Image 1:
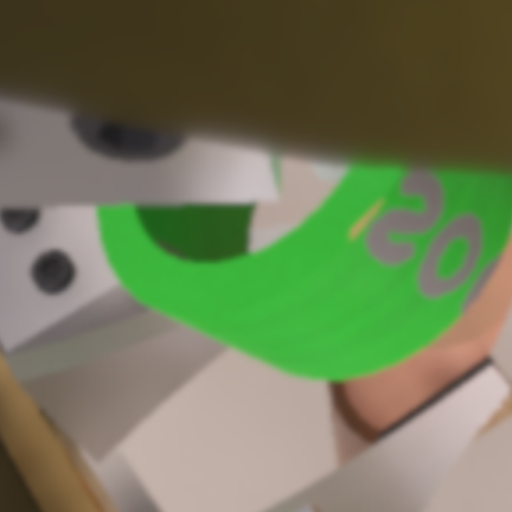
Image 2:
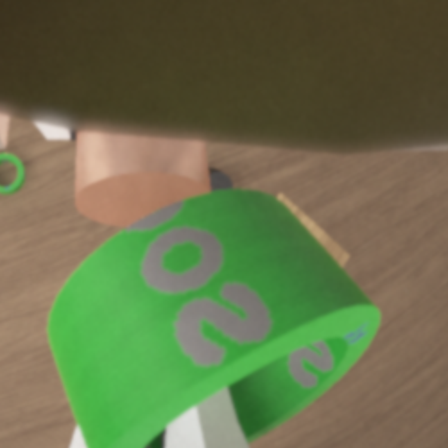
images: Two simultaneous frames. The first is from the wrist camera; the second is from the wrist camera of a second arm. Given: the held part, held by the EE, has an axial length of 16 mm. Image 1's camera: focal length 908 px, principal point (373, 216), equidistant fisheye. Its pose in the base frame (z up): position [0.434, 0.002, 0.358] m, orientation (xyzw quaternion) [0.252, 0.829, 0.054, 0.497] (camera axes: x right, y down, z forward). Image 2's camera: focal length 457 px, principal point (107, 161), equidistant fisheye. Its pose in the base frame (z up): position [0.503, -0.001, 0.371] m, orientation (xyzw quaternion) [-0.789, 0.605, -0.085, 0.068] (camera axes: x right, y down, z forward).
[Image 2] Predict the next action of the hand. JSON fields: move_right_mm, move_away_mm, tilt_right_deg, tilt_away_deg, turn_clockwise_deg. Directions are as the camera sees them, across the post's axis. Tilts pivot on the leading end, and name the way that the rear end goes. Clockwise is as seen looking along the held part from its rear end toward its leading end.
{"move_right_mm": -4.2, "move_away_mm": 6.4, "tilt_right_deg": -22, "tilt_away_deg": 23, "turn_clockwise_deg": 0}
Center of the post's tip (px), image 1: (430, 261)
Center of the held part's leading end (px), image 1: (356, 207)
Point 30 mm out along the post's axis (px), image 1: (460, 98)
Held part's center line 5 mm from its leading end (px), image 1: (325, 182)
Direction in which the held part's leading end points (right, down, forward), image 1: [0.50, 0.41, 0.76]
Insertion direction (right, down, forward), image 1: [-0.02, 0.44, 0.90]
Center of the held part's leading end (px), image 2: (180, 296)
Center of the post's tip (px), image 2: (143, 203)
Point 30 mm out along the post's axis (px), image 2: (148, 427)
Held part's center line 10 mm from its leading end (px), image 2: (222, 366)
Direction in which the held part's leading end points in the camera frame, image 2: [-0.33, -0.56, 0.76]
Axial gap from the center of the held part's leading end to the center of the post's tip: 14.7 mm
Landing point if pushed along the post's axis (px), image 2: (173, 181)
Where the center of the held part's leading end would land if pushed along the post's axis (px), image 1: (356, 272)
